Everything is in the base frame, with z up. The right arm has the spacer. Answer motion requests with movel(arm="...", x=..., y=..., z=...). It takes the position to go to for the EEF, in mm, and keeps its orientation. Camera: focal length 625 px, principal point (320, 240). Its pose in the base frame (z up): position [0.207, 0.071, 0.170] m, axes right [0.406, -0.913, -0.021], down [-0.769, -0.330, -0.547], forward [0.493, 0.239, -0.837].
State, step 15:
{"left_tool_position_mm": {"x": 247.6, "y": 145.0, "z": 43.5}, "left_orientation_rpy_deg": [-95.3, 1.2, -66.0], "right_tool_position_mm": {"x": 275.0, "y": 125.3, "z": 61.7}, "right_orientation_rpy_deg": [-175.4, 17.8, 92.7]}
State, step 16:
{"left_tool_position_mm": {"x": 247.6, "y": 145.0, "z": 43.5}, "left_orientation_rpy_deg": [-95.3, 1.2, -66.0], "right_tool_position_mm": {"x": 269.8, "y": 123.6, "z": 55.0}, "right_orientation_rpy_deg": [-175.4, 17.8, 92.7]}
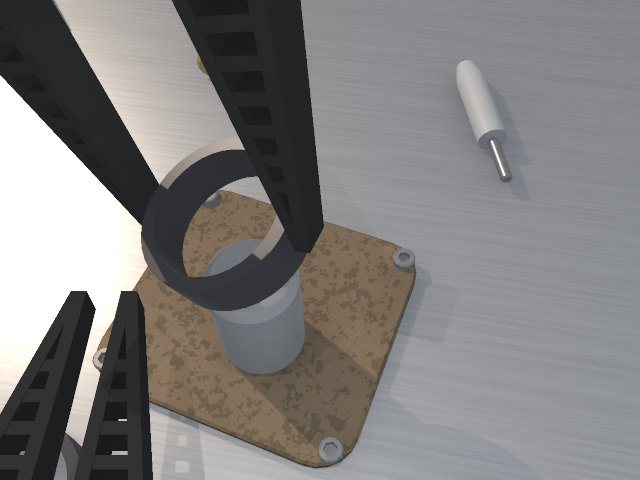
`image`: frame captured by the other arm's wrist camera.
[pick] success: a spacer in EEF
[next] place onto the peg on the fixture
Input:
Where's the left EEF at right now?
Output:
{"x": 247.6, "y": 145.0, "z": 43.5}
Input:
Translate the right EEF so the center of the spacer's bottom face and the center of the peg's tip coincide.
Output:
movel(arm="right", x=266.5, y=121.0, z=43.3)
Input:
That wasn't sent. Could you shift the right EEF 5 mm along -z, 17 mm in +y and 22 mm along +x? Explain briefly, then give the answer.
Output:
Now at {"x": 269.8, "y": 123.6, "z": 55.0}
Move by {"x": 22.0, "y": 17.0, "z": -5.0}
x: 269.8 + 22.0 = 291.8
y: 123.6 + 17.0 = 140.6
z: 55.0 - 5.0 = 50.0
Final answer: movel(arm="right", x=291.8, y=140.6, z=50.0)
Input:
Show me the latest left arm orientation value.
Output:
[-95.3, 1.2, -66.0]
